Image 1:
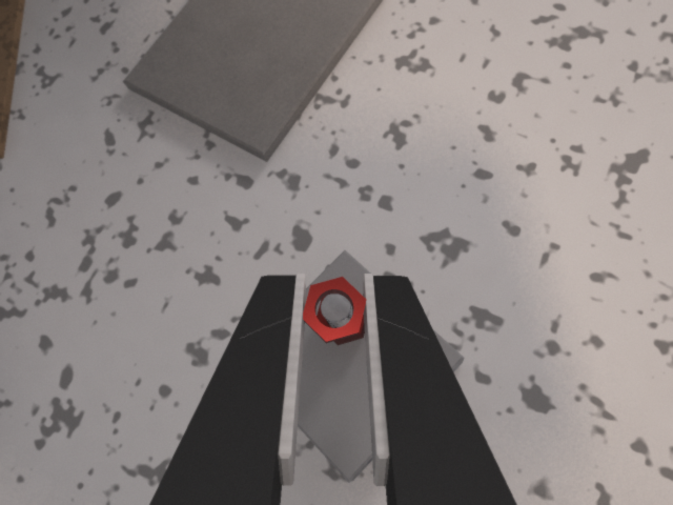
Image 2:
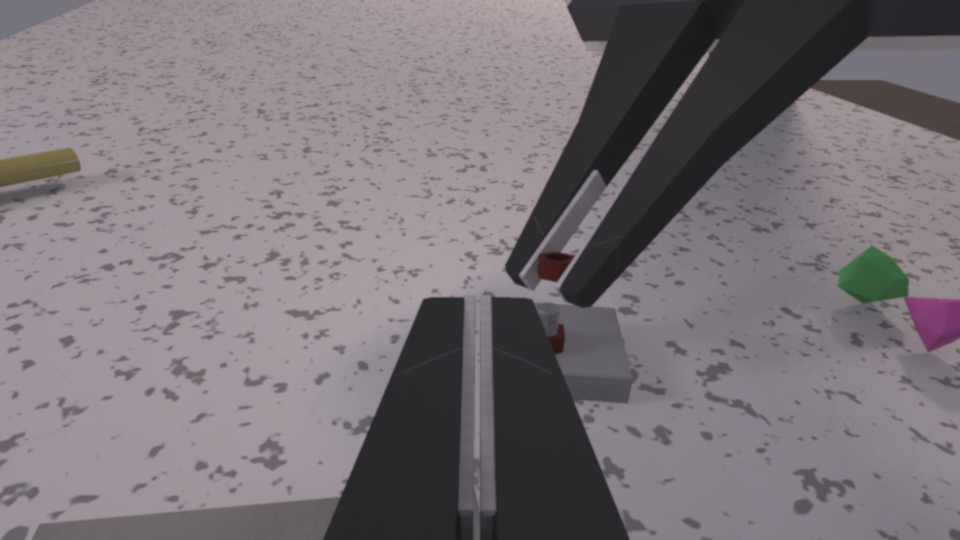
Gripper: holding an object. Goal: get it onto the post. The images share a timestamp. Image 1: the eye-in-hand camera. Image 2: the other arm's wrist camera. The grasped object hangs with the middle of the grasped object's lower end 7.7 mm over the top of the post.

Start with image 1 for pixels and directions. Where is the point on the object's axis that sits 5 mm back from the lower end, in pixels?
(334, 308)
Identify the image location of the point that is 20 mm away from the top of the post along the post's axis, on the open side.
(315, 275)
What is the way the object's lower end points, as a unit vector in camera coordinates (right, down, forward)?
[0.00, 0.22, 0.98]
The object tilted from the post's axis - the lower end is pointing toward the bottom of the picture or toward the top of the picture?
Up
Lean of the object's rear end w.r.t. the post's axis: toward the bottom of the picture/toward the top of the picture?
Down
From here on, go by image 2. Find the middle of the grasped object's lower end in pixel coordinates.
(556, 276)
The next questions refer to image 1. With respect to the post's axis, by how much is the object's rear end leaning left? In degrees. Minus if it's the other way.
-9
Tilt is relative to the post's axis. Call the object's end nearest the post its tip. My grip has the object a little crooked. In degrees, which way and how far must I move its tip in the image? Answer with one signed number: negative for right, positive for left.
-9°
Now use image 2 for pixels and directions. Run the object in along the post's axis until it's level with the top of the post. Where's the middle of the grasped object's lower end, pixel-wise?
(553, 302)
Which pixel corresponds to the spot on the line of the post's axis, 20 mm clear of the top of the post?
(556, 236)
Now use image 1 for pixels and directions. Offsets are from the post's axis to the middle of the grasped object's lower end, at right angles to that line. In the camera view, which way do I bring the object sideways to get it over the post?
To the left
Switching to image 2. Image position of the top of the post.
(548, 307)
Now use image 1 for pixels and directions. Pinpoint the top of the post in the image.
(335, 306)
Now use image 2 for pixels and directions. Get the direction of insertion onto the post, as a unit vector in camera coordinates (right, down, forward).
[-0.05, 0.88, 0.47]
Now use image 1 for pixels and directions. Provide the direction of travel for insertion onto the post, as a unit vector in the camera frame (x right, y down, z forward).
[0.16, 0.33, 0.93]
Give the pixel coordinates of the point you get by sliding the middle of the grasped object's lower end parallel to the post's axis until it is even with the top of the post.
(340, 321)
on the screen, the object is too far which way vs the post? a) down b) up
a
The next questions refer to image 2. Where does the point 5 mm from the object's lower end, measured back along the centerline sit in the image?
(558, 257)
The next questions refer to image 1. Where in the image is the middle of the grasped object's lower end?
(334, 312)
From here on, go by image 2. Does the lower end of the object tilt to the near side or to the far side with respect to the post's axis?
Near side
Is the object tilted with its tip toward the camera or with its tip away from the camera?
It's tilted 11° with its tip toward the camera.
